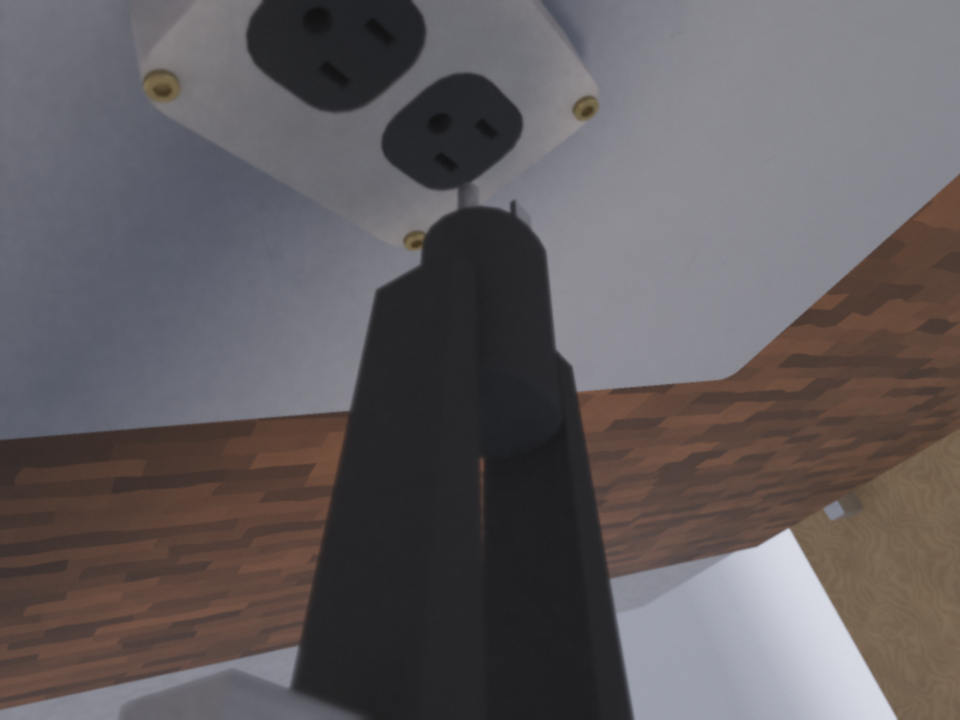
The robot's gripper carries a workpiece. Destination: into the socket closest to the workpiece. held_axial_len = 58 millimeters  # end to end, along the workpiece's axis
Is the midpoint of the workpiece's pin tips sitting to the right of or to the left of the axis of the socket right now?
Left
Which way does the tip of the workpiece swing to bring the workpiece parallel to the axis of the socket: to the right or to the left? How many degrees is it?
Left, 14°
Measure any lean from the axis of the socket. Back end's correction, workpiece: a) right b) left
a
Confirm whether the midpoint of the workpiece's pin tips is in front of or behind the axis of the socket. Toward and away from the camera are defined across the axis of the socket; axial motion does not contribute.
Behind
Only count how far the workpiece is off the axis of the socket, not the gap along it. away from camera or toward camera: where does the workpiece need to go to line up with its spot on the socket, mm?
toward camera, 1.1 mm
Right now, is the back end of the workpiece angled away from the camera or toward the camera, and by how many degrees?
Toward the camera, 16 degrees
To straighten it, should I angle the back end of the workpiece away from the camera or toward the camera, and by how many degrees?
Away from the camera, 16 degrees
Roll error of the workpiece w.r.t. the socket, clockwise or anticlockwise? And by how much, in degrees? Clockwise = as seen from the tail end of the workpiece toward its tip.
Clockwise, 1°
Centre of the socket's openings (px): (454, 136)
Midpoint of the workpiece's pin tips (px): (483, 207)
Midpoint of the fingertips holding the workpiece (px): (479, 325)
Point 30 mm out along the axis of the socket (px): (497, 229)
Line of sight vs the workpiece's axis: 38°
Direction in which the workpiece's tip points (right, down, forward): [-0.01, -0.75, 0.66]
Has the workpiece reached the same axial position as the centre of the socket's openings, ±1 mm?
No
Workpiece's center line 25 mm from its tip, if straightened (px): (523, 294)
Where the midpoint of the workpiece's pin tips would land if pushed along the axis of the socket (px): (453, 140)
